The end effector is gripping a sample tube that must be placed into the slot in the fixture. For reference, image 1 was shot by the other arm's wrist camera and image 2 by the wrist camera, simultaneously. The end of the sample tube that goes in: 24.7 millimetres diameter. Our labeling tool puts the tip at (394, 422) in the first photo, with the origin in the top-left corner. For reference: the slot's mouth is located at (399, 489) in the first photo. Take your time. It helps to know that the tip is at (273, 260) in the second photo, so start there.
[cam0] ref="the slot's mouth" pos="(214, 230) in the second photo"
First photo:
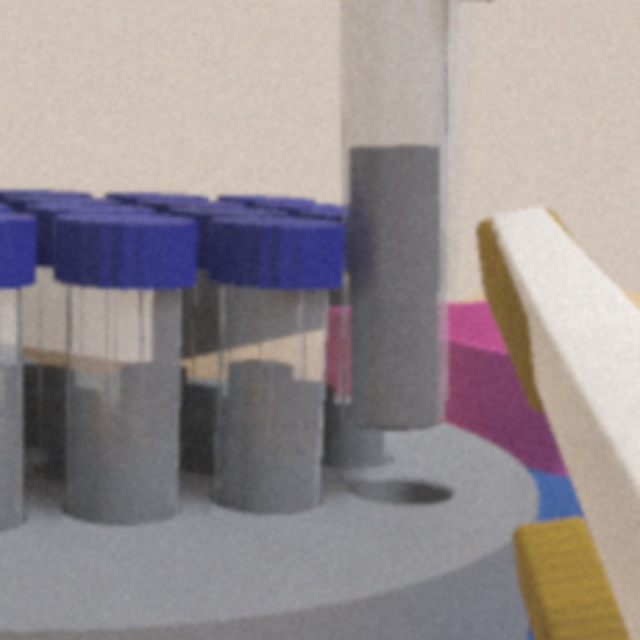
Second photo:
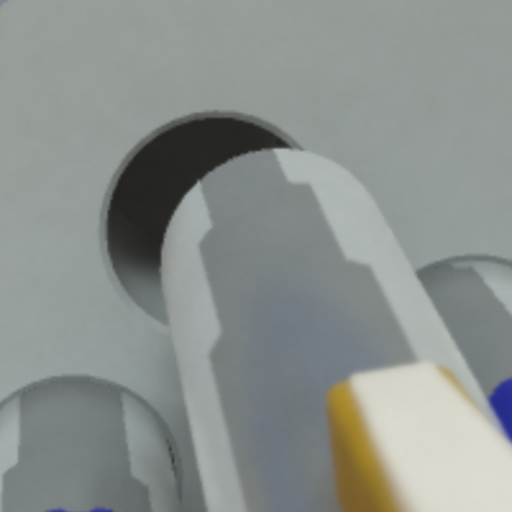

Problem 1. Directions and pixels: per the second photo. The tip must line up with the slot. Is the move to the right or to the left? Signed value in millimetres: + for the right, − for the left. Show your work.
Tip at (273, 260), slot at (214, 230)
Gap along the axis ≈ 17.9 mm
Pushed straight in, it lands at (257, 224)
Its miss has a component of 42.2 px to the right
Scale that way ≈ 8.57 px/mm
Offset = 42.2 / 8.57 = 4.9 mm
Answer: -4.9

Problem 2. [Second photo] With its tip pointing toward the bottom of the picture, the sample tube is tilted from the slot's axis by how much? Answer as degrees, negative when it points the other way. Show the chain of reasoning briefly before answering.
Tip at (273, 260)
30 mm back along its center line: (307, 354)
If it were straight, that would be at (306, 334)
The difference has a component of 19.7 px toward the bottom of the picture
At about 10.29 px/mm, that's 19.7 / 10.29 = 1.9 mm
Its rear end leans asin(1.9 / 30) = 4° that way, so its tip points toward the top of the picture
Answer: -4

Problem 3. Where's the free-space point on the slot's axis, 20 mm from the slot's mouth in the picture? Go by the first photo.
(404, 410)

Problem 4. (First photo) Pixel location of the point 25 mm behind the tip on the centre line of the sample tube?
(394, 318)

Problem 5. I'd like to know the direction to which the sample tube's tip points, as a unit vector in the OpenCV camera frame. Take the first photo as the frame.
[0.01, 0.98, 0.18]

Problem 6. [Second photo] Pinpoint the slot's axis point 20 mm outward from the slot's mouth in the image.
(229, 271)

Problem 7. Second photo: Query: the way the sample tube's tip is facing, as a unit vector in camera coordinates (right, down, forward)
[-0.02, -0.50, 0.87]

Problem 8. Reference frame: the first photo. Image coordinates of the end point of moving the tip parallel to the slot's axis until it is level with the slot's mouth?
(389, 494)
